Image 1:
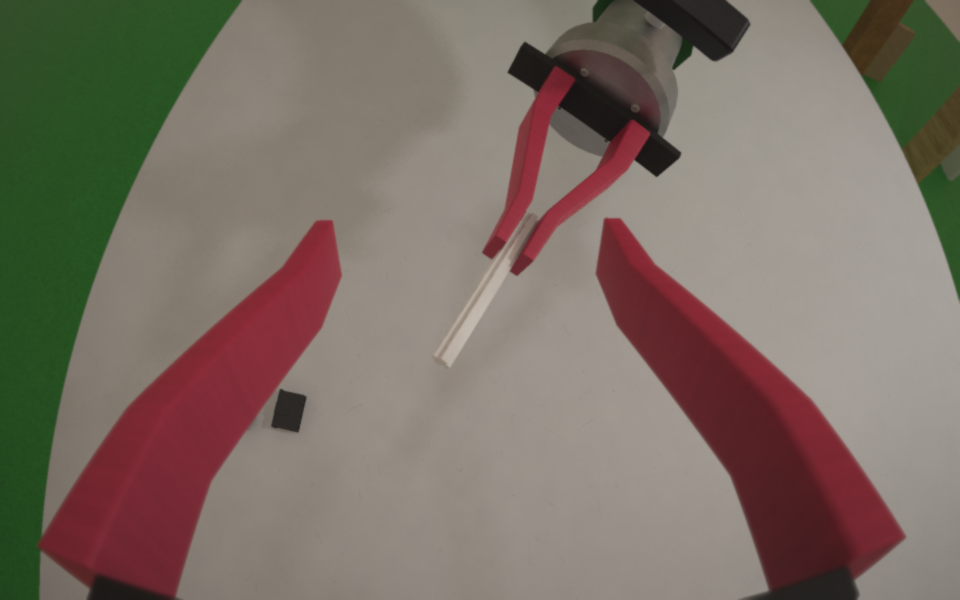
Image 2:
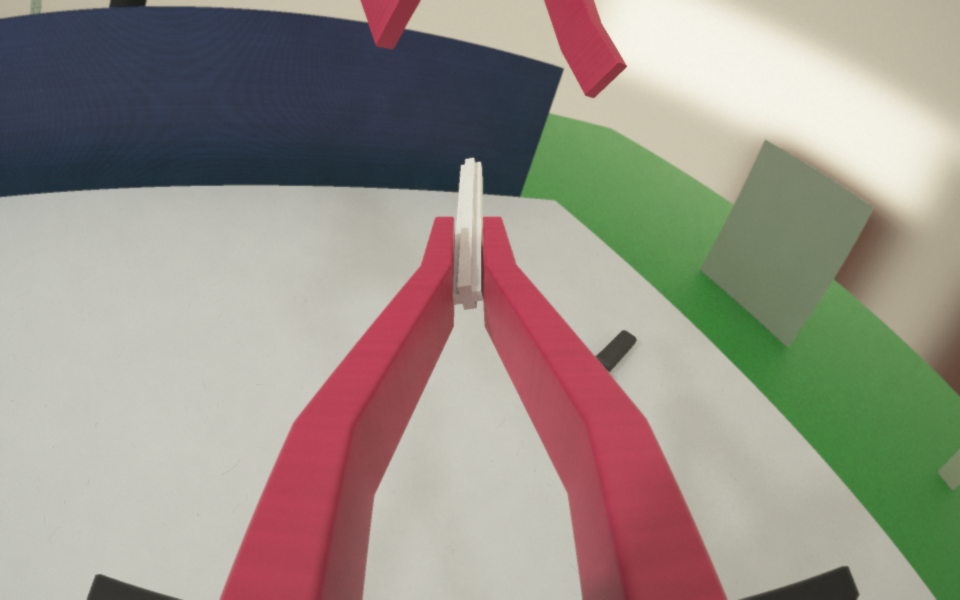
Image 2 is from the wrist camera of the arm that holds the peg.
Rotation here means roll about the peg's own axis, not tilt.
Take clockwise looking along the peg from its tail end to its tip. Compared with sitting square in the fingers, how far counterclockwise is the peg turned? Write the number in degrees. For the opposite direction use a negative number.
12
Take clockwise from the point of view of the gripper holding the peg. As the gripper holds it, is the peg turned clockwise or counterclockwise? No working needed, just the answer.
Counterclockwise
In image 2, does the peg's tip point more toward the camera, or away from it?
Away
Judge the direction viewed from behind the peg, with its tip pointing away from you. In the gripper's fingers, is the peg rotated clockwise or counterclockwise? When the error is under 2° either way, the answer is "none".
Counterclockwise
